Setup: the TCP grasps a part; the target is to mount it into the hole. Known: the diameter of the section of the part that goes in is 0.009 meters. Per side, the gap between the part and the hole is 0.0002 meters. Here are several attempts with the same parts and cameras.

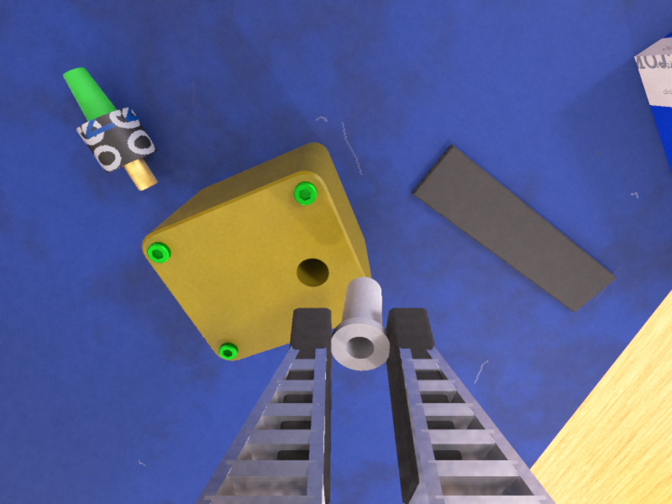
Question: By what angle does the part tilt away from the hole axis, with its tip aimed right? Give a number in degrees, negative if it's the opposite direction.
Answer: 6
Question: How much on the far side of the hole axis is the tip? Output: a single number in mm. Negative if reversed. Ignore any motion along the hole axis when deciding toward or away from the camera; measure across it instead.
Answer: -1.0
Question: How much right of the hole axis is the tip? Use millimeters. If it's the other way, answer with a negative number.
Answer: 13.7
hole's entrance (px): (312, 272)
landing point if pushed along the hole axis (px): (360, 269)

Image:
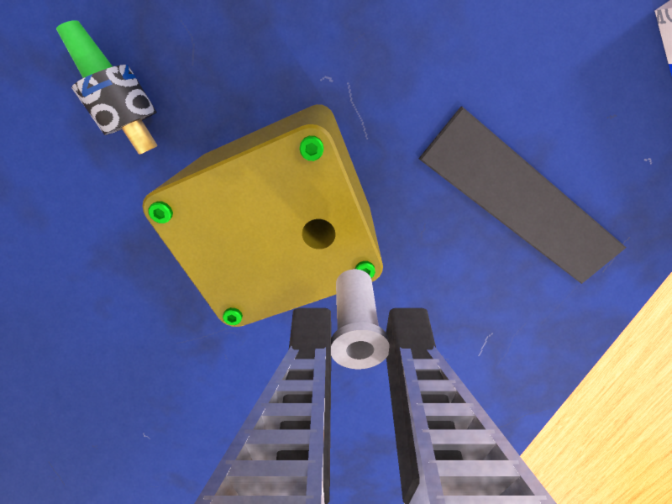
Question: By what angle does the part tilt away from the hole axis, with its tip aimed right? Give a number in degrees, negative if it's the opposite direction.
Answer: -1
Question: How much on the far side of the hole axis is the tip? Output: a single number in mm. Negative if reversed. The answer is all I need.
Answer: 6.8
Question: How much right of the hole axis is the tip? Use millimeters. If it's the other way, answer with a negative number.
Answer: 9.3
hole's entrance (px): (318, 234)
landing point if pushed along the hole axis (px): (351, 255)

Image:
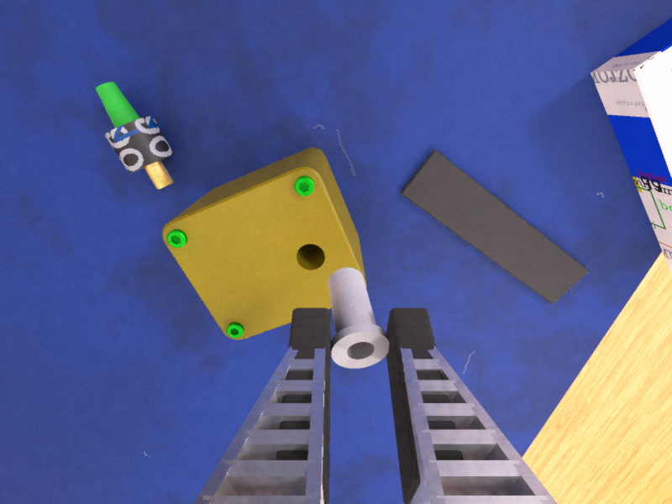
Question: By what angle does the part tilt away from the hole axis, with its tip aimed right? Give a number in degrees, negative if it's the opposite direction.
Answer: -8
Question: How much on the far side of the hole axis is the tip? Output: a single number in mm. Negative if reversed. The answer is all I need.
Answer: -6.4
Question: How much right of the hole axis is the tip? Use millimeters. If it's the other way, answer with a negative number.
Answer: 10.2
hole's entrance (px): (310, 257)
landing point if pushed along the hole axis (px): (343, 240)

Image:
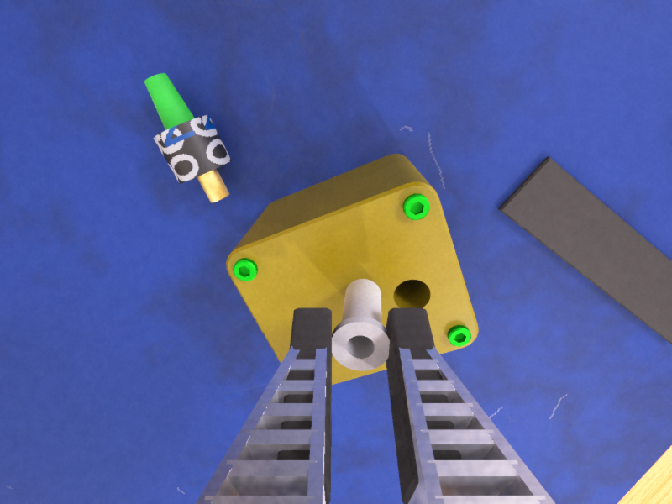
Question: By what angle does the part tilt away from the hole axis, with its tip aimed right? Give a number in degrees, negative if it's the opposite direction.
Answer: 3
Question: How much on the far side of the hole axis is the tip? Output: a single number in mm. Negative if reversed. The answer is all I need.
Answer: -2.8
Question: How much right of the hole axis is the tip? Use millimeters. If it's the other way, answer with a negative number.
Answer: -12.1
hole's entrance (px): (412, 295)
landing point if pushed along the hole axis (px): (363, 293)

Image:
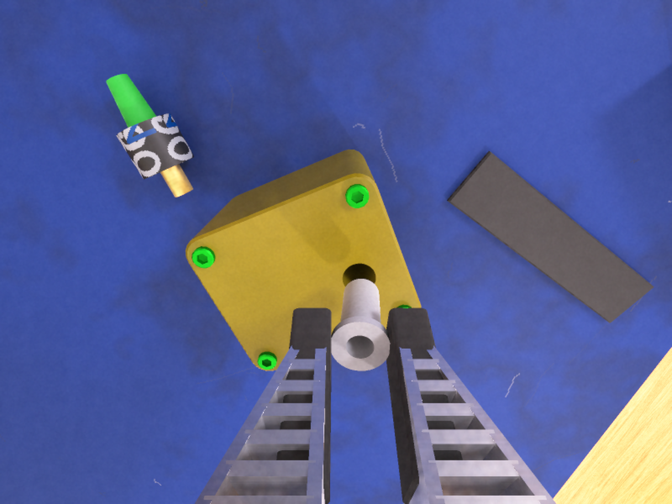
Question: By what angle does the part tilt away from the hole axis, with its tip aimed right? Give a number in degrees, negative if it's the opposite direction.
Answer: 4
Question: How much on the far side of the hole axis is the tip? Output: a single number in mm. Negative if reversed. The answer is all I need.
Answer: -0.1
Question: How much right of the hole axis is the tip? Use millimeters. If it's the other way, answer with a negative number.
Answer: 0.0
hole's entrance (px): (359, 278)
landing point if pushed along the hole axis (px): (359, 278)

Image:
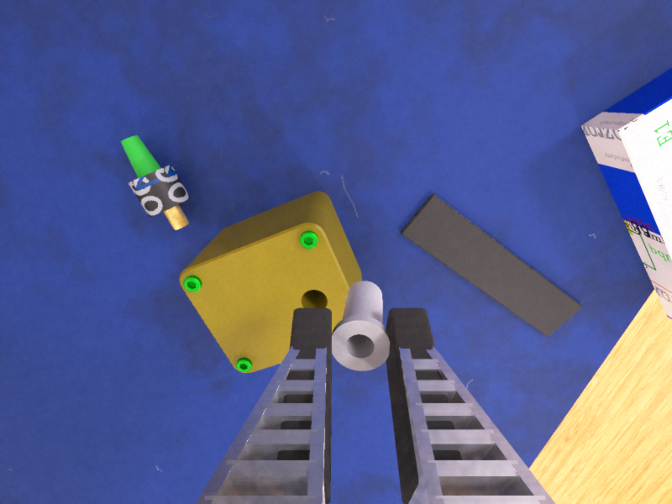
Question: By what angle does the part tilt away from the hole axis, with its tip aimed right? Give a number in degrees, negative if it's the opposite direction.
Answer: 5
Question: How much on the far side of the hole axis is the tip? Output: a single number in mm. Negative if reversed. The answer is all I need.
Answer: -20.0
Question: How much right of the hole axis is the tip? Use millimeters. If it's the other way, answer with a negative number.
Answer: 14.8
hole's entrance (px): (314, 301)
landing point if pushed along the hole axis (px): (360, 251)

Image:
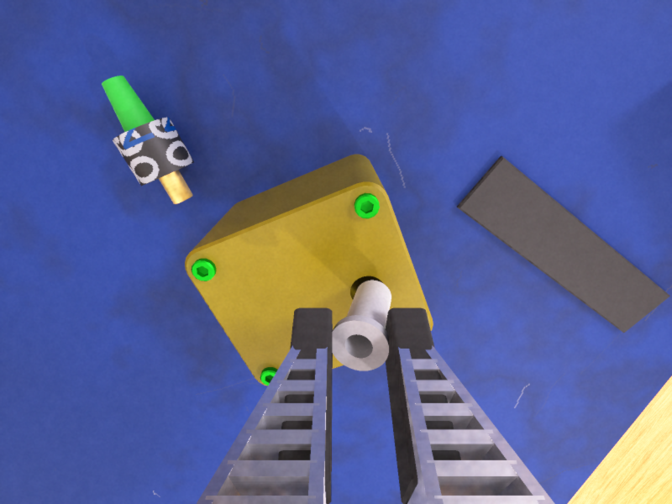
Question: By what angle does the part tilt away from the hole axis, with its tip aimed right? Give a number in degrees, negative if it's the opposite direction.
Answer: 13
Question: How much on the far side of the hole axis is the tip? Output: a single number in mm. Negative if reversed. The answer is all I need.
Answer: -0.5
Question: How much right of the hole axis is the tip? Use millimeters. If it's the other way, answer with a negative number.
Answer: 1.3
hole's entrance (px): (367, 291)
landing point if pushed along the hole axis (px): (372, 289)
